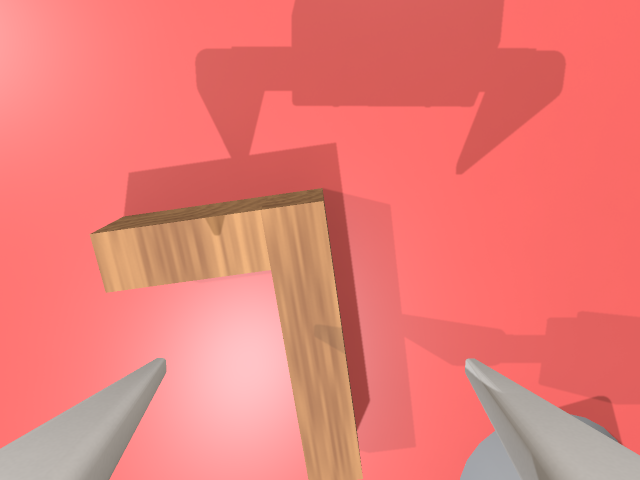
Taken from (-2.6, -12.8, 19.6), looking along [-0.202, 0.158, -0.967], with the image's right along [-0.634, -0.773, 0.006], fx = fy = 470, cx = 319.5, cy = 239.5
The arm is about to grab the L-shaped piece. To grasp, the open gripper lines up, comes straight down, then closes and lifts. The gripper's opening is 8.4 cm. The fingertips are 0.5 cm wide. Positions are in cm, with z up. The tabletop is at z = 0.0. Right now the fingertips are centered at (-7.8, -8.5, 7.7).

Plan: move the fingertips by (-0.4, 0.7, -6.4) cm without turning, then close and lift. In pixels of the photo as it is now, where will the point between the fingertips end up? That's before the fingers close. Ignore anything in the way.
(308, 302)

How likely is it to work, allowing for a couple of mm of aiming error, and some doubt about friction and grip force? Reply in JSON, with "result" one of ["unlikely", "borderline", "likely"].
{"result": "likely"}

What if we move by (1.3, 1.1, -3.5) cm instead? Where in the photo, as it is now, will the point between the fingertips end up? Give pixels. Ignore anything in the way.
(269, 307)

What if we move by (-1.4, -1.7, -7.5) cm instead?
(367, 277)
